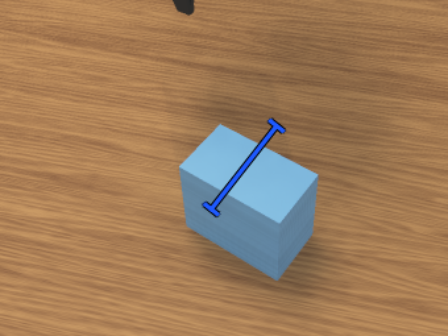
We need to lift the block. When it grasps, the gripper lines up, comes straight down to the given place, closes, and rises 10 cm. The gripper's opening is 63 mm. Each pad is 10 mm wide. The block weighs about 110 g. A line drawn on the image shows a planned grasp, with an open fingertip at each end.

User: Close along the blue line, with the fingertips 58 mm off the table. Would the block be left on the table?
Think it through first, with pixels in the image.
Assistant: Open fingertips: (211, 209) and (276, 125)
Way in: clear.
Between the pads: nothing. They close 4 mm short of it.
Answer: Yes
